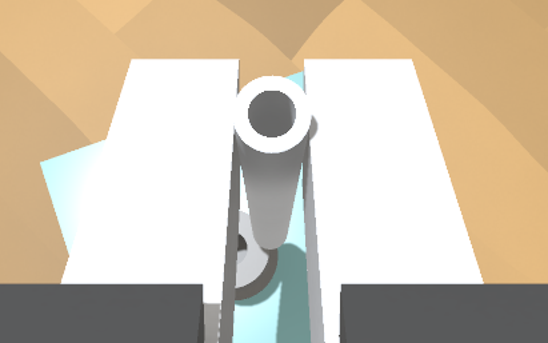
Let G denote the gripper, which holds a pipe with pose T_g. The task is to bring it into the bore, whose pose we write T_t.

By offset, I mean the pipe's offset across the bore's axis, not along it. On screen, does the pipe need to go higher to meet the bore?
No

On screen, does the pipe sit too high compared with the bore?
Yes

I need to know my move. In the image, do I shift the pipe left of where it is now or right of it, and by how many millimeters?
Left of it, 8.8 mm

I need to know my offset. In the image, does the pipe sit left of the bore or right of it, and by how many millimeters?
Right of it, 8.8 mm

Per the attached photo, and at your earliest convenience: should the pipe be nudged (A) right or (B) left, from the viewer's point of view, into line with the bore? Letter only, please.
B
